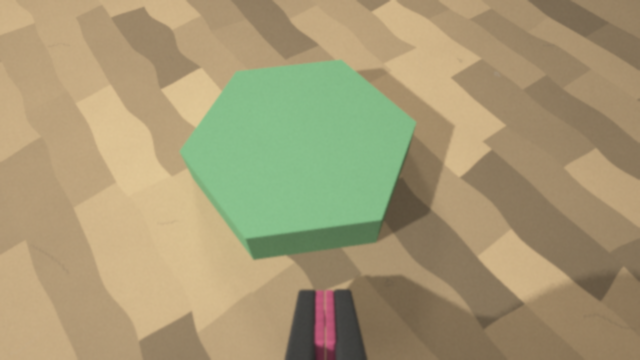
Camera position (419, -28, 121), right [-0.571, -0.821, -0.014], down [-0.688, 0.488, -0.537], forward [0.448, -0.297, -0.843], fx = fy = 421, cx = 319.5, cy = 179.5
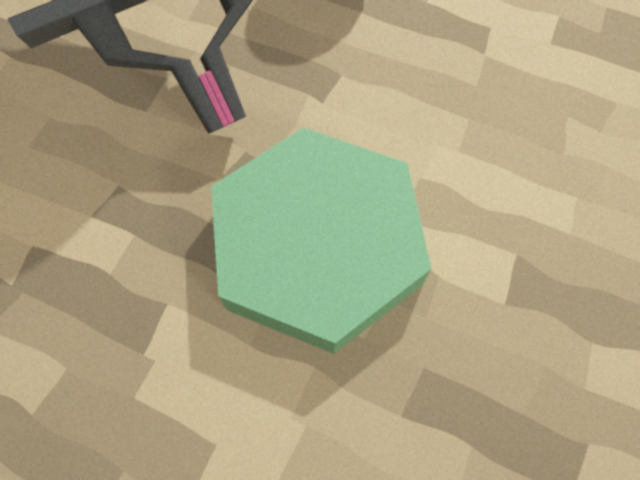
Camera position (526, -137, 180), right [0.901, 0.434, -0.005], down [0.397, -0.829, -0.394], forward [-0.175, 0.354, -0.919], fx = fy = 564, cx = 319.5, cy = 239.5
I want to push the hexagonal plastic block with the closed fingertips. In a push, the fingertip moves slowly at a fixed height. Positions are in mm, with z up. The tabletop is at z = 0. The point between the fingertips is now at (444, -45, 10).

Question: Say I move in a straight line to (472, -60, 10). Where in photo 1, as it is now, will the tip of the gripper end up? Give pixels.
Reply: (311, 203)

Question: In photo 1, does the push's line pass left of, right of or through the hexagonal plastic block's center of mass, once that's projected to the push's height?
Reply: Through it

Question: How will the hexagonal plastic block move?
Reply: It slides along with almost no turn.
